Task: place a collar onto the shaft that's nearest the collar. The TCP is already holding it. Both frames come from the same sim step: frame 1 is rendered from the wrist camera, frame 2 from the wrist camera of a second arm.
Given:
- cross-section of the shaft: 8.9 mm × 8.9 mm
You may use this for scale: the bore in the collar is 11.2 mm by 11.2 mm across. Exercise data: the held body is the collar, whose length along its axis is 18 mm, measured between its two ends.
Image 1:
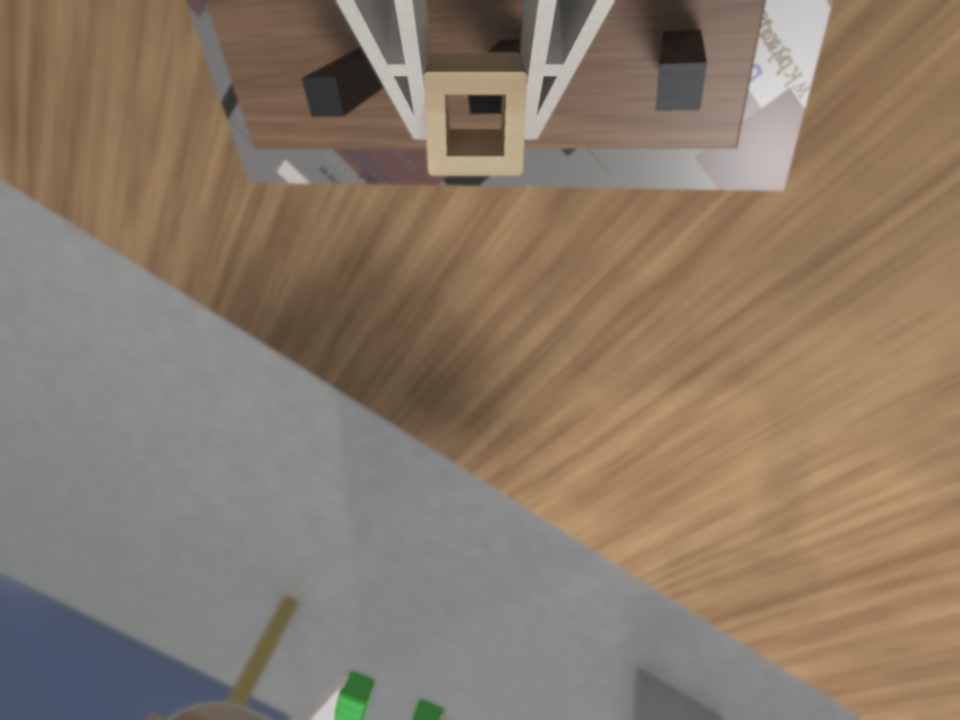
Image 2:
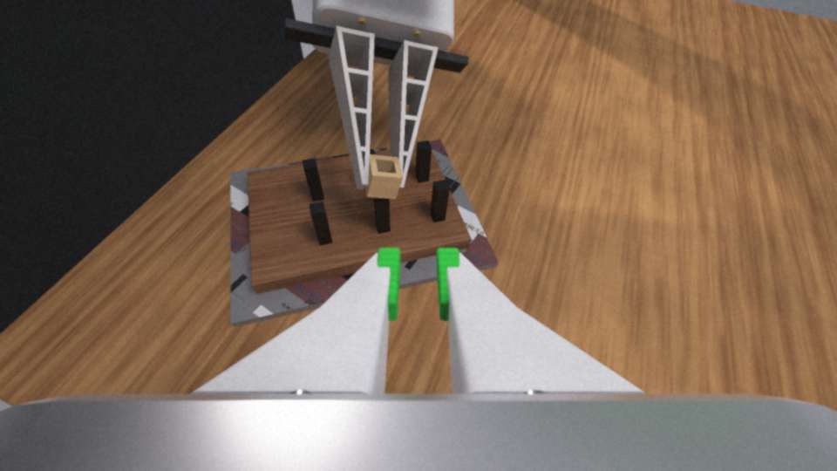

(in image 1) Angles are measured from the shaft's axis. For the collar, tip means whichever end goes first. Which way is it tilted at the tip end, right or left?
left

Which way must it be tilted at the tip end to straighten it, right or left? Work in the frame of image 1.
right

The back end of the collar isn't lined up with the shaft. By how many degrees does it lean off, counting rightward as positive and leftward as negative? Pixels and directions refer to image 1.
+15°

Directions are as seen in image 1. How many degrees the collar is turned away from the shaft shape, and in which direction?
5° clockwise

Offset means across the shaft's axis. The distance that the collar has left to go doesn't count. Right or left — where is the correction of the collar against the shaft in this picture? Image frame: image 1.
Right

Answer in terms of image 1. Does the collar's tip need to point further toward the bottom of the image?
No
